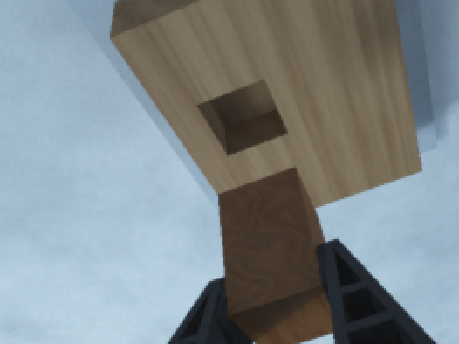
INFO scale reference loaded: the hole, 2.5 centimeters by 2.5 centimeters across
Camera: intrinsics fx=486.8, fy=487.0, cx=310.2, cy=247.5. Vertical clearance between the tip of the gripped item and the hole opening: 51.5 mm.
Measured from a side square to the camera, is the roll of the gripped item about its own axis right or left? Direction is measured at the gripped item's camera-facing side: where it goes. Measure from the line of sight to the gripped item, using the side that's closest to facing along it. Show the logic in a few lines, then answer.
Across its leading end, its midline runs from (234, 219) to (308, 193)
Square to the camera, that would run from (231, 213) to (309, 199)
So it's rolled about 14° left
Final answer: left
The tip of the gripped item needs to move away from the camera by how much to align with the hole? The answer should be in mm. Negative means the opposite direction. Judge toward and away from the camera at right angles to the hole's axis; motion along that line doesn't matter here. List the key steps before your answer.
Leading end at (270, 206), hole at (244, 120)
Gap along the axis ≈ 51.5 mm
Pushed straight in, it lands at (251, 99)
Its miss has a component of 19.0 px toward the camera
Scale that way ≈ 2.41 px/mm
Offset = 19.0 / 2.41 = 7.9 mm
Final answer: 7.9
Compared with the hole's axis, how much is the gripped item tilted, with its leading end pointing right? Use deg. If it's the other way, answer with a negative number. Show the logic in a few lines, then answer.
Leading end at (270, 206)
30 mm back along its center line: (286, 294)
If it were straight, that would be at (286, 294)
The difference has a component of 0.0 px left
At about 4.09 px/mm, that's 0.0 / 4.09 = 0.0 mm
Its back end leans asin(0.0 / 30) = 0° that way
Final answer: 0
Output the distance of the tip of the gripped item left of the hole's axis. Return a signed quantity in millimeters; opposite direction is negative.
-3.7
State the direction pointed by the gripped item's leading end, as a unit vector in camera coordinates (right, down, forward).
[-0.18, -0.77, 0.61]
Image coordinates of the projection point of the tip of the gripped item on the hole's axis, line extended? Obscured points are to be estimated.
(261, 226)
